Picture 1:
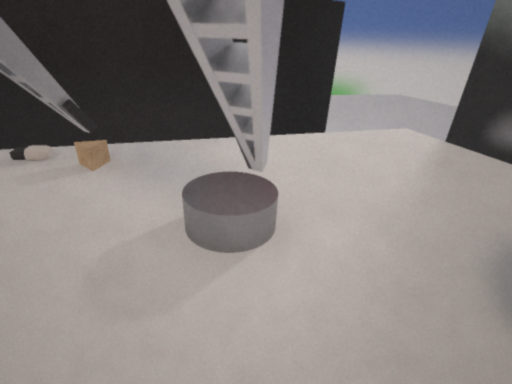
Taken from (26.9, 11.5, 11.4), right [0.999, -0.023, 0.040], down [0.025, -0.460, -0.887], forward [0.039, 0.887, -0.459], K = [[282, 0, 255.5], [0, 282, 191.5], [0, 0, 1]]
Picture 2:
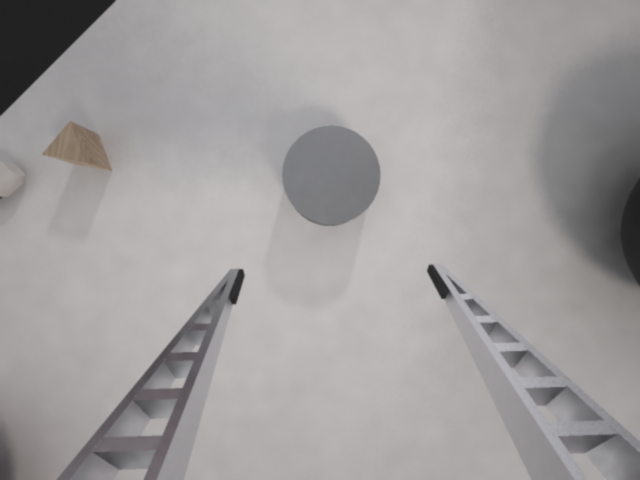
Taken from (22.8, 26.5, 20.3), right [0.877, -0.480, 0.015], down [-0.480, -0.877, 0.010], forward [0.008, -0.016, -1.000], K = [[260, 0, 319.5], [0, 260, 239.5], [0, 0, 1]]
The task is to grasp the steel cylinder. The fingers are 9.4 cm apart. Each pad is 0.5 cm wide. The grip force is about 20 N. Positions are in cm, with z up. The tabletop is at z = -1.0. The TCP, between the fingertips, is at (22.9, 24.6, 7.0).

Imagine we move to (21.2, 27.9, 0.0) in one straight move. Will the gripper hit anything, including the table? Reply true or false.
false

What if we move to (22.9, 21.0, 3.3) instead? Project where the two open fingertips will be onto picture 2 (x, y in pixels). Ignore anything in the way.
(286, 311) and (428, 308)

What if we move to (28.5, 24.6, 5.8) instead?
(339, 220) and (505, 216)

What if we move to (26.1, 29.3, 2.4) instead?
(271, 180) and (407, 177)

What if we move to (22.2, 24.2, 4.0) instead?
(250, 275) and (400, 272)

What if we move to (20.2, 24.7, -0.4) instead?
(239, 274) and (357, 271)

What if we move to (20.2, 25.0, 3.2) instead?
(220, 278) and (363, 275)

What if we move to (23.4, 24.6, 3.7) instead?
(265, 261) and (412, 257)

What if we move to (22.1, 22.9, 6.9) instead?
(247, 306) and (429, 302)
